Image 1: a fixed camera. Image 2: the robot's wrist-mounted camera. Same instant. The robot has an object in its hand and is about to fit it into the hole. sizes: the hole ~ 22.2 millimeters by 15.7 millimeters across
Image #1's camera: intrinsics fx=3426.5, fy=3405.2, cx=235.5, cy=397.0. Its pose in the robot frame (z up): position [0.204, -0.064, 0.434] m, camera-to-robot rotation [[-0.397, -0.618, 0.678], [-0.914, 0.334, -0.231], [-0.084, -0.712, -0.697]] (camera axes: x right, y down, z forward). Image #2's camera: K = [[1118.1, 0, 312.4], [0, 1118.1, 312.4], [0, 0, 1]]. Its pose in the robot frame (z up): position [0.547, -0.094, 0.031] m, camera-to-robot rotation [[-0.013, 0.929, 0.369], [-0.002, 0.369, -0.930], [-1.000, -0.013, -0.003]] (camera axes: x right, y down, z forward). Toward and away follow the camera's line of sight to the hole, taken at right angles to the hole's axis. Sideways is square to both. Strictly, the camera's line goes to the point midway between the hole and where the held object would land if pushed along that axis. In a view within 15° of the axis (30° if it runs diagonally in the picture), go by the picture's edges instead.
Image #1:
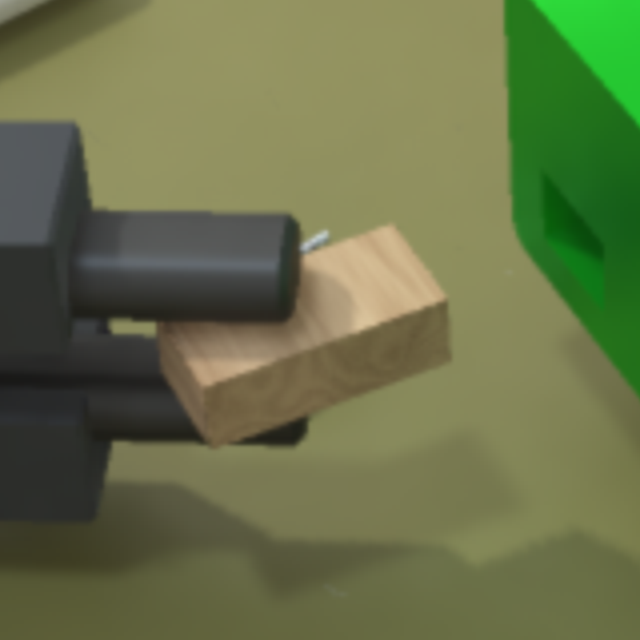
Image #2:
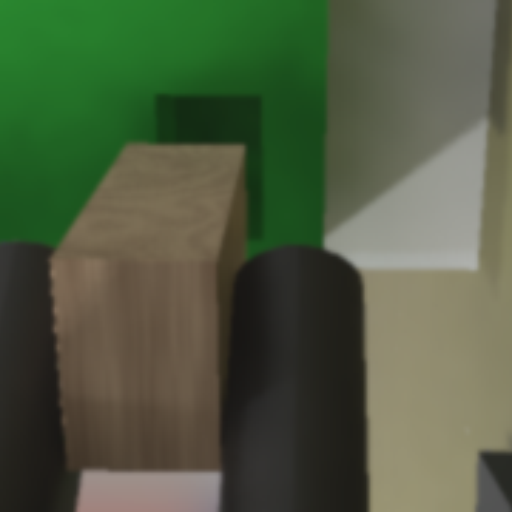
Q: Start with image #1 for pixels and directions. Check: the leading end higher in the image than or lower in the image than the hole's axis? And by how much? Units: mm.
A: higher, 0.4 mm
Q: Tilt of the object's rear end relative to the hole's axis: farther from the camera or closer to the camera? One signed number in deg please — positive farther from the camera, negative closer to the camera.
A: 0.2
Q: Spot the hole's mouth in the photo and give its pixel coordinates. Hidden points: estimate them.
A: (572, 240)
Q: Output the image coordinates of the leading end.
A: (422, 292)
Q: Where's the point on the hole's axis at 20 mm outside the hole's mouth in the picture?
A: (466, 279)
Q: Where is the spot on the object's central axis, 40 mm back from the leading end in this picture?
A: (201, 372)
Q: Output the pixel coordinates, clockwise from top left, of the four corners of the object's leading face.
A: (392, 223), (448, 298), (451, 361), (397, 286)
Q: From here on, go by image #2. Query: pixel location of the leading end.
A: (188, 226)
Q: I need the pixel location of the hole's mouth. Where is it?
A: (210, 169)
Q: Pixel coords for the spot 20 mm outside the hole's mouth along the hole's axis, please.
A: (196, 206)
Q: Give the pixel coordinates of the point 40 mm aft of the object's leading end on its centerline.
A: (144, 354)
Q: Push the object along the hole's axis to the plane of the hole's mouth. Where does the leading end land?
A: (208, 171)
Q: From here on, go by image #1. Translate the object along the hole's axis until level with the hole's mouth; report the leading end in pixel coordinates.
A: (572, 238)
